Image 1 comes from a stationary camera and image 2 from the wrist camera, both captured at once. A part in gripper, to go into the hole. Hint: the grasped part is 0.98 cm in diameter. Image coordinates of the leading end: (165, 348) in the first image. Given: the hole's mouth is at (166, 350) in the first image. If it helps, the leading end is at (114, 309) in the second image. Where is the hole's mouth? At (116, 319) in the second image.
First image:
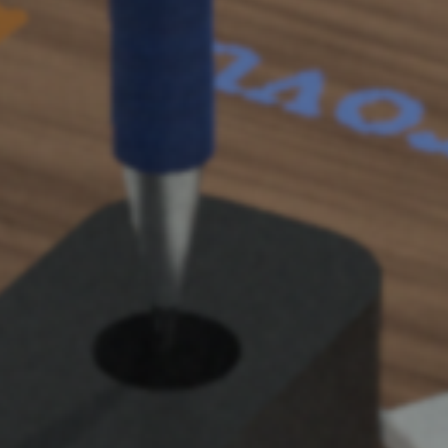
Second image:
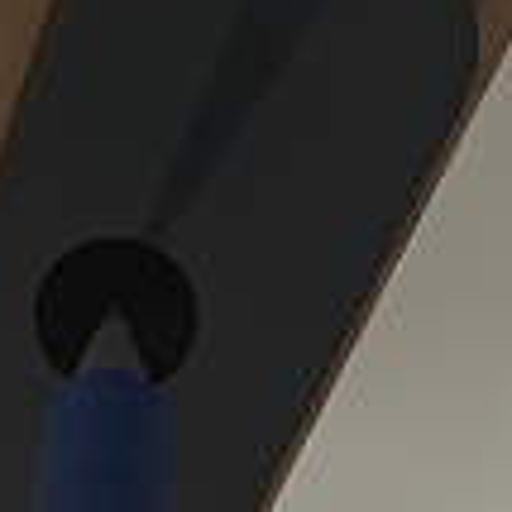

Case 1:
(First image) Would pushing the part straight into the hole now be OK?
Yes. It's lined up and straight, so slide it straight in.
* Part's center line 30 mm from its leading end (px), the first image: (162, 78)
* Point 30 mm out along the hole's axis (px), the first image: (163, 81)
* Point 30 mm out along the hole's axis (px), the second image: (107, 483)
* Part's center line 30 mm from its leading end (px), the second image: (106, 474)
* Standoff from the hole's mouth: 1.0 mm
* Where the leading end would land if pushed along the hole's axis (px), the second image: (114, 304)
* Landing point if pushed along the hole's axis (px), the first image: (165, 357)
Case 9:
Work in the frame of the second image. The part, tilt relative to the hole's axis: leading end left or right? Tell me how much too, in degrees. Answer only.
0 degrees
